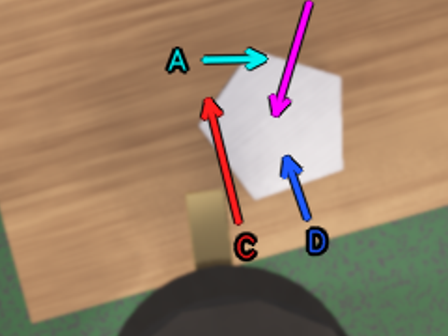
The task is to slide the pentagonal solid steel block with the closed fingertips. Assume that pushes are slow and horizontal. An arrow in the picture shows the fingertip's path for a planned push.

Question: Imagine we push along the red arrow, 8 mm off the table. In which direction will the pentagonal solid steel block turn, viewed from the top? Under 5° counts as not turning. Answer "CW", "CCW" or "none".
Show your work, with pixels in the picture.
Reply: The push goes from (238, 221) to (208, 100).
In the picture, it goes mostly up.
The center of mass is at (274, 123).
The push's line passes left of the center of mass.
Pushing up, left of the center of mass, turns it clockwise.
Answer: CW
